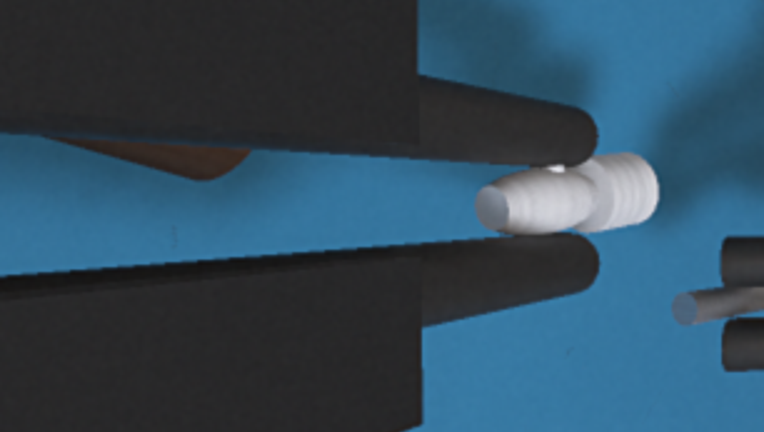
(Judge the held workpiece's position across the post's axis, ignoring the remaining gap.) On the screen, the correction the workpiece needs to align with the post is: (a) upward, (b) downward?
(b) downward
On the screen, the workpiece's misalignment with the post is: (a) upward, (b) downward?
(a) upward
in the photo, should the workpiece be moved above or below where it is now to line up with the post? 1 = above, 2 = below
2
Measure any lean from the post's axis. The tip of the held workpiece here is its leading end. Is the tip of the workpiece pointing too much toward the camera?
No
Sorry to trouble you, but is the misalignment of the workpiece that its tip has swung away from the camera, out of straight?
Yes
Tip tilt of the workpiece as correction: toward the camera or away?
As correction, the tip should be tilted 5.0° toward the camera.
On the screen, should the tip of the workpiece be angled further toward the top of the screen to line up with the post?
No
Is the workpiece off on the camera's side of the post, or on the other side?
the other side
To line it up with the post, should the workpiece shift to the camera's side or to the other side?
the camera's side
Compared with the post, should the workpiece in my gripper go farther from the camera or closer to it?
It should go closer to the camera.
